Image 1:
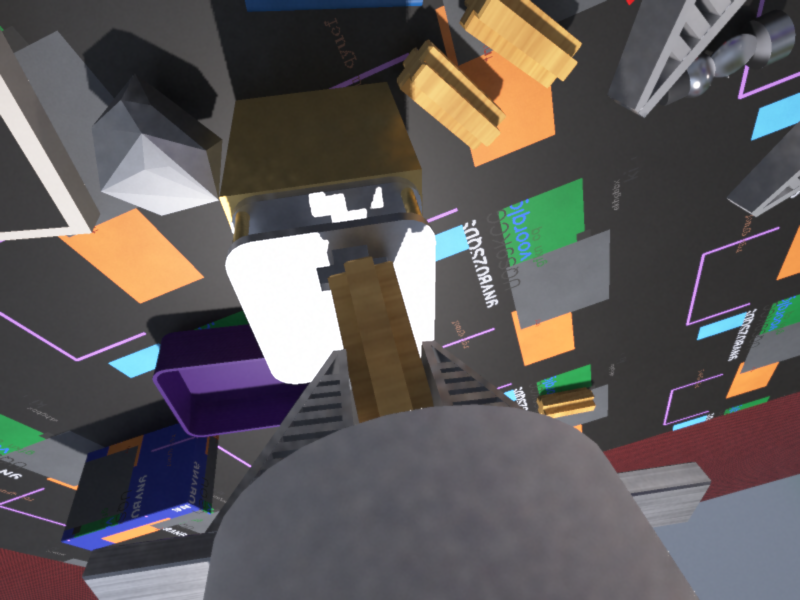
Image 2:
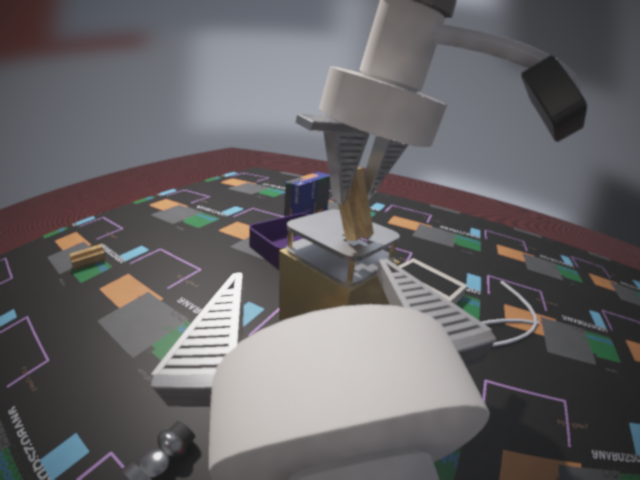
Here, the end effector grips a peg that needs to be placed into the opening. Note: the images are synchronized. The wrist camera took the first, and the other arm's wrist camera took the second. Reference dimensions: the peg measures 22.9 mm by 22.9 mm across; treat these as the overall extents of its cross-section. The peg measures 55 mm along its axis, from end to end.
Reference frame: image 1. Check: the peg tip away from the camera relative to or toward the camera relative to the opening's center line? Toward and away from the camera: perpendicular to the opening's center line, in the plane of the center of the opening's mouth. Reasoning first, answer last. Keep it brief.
Image 1: tip at (361, 273), opening at (353, 274)
Image 2: tip at (359, 237), opening at (357, 238)
Let g be the gap along the axis, d the offset away from image 1's camera, and s the offset to the right in image 1
s ≈ 2.8 mm
In image 1 it looks -0.1 mm out along the axis: 0.68 g + 0.73 d - 0.01 s = -0.1
In image 2 it looks 1.4 mm across the axis (right is positive): -0.83 d - 0.56 s = 1.4
Solving: g = 3.7 mm, d = -3.6 mm
Final answer: Toward
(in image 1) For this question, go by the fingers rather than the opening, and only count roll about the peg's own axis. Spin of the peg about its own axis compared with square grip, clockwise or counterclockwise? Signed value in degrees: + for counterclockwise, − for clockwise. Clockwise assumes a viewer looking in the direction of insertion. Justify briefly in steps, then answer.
Across its tip, its midline runs from (332, 280) to (389, 265)
Square in the fingers, that would run from (332, 278) to (389, 267)
So it's rolled about 8° counterclockwise
Final answer: 8
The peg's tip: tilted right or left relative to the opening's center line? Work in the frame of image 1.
Left
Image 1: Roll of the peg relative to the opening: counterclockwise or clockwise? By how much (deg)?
4 degrees counterclockwise
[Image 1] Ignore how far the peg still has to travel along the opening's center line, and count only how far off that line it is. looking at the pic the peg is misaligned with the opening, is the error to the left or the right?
to the right
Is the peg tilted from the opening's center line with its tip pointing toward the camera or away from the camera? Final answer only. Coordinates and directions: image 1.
Toward
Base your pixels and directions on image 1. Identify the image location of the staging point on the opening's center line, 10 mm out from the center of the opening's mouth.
(356, 294)
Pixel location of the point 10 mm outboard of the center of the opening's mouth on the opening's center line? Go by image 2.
(359, 227)
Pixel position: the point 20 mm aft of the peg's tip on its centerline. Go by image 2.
(355, 213)
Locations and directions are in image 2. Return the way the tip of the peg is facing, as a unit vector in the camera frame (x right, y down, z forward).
[0.21, 0.95, 0.25]
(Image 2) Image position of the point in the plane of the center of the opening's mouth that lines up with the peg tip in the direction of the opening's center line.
(358, 241)
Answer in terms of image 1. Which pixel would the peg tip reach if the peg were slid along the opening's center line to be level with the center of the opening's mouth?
(360, 266)
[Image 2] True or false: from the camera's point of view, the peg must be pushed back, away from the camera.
True
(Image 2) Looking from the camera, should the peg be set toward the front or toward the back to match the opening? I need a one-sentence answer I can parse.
It should be set toward the back.
